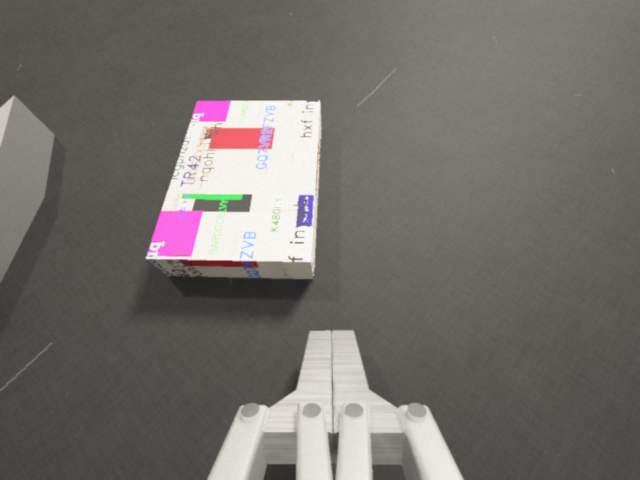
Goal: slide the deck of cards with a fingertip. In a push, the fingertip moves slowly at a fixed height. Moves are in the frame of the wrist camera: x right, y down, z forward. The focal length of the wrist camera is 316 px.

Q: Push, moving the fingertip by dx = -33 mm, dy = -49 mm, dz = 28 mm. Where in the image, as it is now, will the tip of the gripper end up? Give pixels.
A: (257, 215)

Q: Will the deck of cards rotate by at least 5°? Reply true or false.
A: false

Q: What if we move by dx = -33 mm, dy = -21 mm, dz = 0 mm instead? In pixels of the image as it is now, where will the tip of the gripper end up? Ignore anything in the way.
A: (241, 286)

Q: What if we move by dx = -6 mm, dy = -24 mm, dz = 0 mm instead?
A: (316, 278)
